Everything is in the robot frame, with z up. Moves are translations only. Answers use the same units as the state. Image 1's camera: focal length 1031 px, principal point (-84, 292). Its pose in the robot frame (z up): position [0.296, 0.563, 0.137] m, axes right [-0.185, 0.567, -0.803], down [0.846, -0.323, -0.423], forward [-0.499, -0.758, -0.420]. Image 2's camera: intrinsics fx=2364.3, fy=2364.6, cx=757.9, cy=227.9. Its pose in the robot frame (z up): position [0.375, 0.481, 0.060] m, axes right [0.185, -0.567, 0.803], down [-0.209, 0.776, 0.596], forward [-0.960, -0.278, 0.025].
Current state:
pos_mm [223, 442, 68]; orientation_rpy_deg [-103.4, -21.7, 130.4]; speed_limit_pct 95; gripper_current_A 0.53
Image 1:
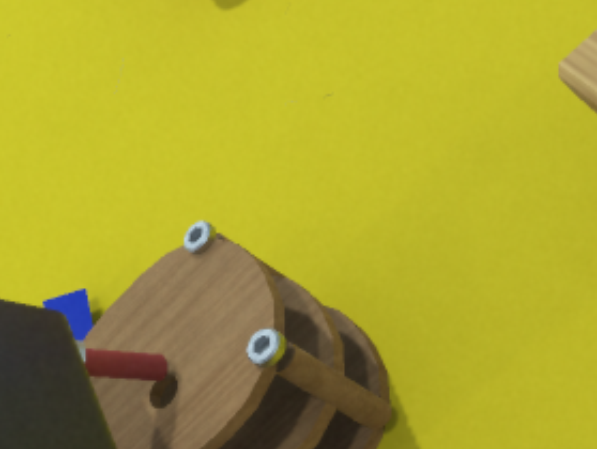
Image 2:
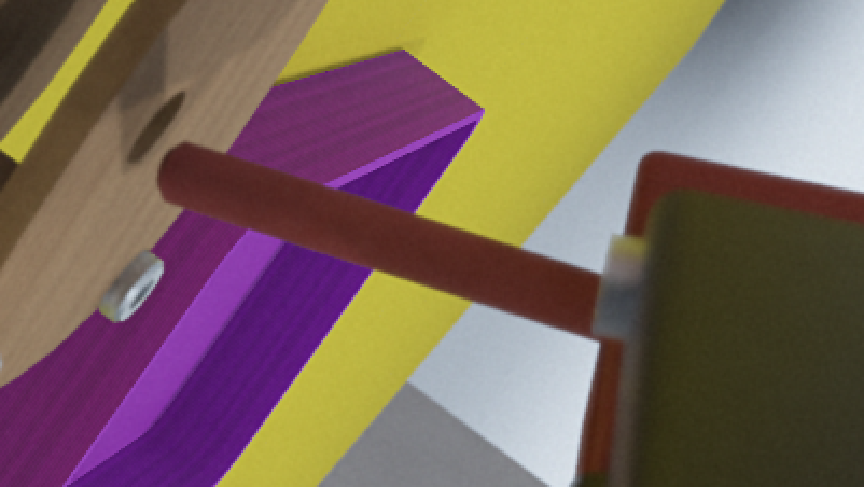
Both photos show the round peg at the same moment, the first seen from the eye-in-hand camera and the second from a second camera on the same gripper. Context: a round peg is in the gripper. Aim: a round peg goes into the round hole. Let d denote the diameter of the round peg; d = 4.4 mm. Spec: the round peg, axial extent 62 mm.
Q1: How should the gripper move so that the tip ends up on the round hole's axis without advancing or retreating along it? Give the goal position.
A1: [226, 441, 68]
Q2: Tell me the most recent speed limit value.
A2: 95%
